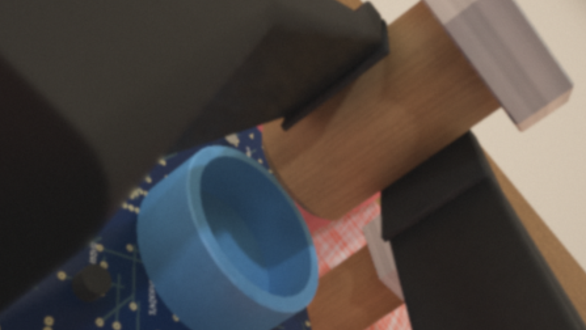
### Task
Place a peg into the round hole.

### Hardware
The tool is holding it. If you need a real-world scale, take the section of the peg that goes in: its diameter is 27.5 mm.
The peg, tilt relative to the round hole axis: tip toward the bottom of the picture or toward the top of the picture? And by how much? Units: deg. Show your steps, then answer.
Tip at (297, 172)
50 mm back along its center line: (484, 36)
If it were straight, that would be at (485, 37)
The difference has a component of 1.8 px toward the top of the picture
At about 4.94 px/mm, that's 1.8 / 4.94 = 0.4 mm
Its rear end leans asin(0.4 / 50) = 0° that way
So: 0 degrees
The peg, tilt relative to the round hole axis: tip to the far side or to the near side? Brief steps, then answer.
If it were straight, the peg would be seen about 67° from end-on
It's seen about 68° from end-on
Its rear end leans 68 - 67 = 1° to the far side, so its tip points to the near side
So: Near side
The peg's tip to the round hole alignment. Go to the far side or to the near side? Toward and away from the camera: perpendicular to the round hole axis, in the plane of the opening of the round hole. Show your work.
Tip at (297, 172), round hole at (259, 222)
Gap along the axis ≈ 7.8 mm
Pushed straight in, it lands at (272, 190)
Its miss has a component of 27.8 px to the far side
Scale that way ≈ 2.25 px/mm
Offset = 27.8 / 2.25 = 12.4 mm
So: Near side
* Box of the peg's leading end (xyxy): [262, 129, 331, 217]
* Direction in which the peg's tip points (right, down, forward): [-0.78, 0.58, 0.21]
